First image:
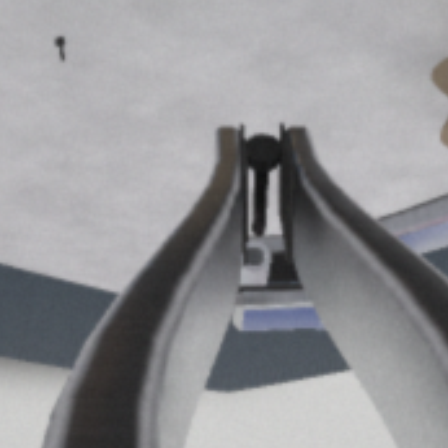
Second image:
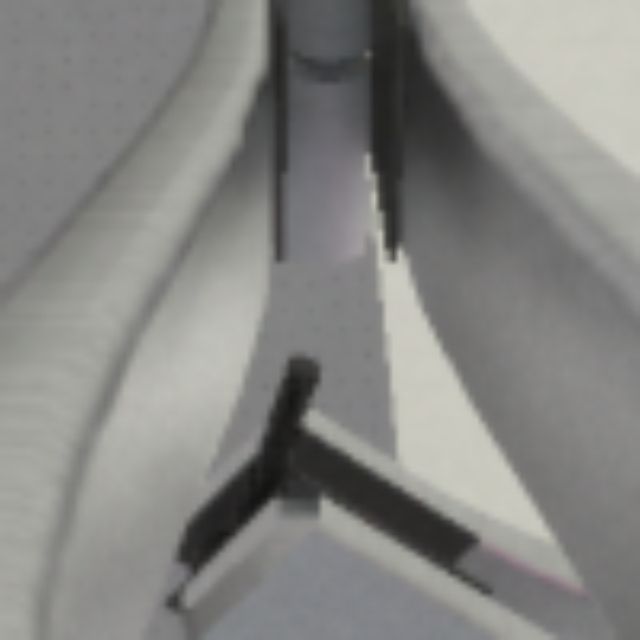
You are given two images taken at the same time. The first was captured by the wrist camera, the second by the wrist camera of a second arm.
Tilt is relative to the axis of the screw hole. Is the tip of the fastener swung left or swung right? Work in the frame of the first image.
It's swung right.
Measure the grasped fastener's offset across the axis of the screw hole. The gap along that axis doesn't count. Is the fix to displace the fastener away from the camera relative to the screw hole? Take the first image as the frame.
No
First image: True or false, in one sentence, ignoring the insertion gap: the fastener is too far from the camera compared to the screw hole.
True, it is too far from the camera.
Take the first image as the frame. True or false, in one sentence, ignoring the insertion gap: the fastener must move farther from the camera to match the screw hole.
False, it must not move farther from the camera.
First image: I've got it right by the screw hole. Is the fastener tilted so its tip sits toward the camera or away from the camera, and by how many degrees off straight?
Tip toward the camera, 14.5°
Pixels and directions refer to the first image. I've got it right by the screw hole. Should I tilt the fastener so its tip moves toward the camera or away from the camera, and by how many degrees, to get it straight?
Tip away from the camera, 14.5°
